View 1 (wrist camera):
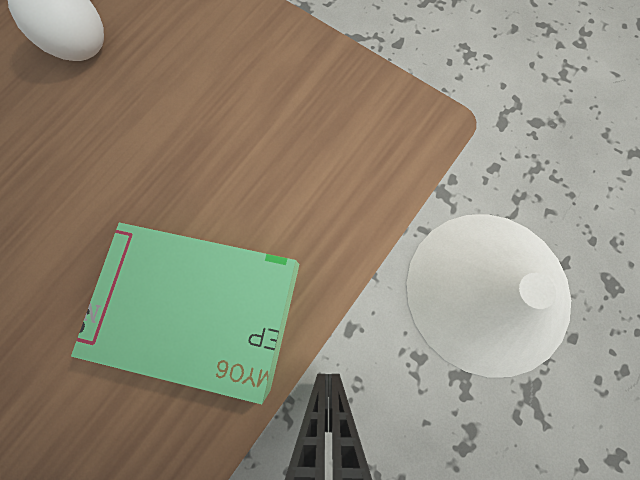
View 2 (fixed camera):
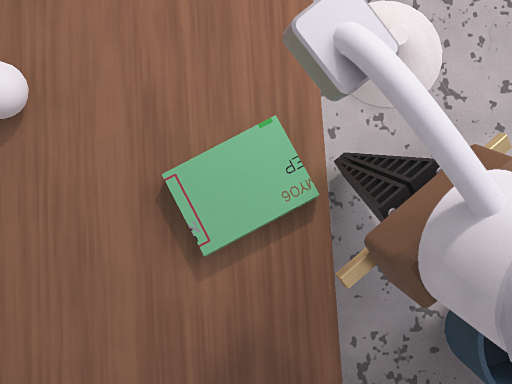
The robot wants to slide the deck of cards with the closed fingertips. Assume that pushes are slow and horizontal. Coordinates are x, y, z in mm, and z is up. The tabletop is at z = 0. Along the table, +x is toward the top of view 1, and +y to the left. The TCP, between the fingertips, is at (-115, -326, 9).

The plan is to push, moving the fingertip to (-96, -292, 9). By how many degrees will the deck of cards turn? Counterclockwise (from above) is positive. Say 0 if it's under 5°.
0

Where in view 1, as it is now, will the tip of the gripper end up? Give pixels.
(251, 338)

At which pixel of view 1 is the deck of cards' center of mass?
(194, 306)

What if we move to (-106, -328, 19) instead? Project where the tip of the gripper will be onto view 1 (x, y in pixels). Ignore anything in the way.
(332, 369)
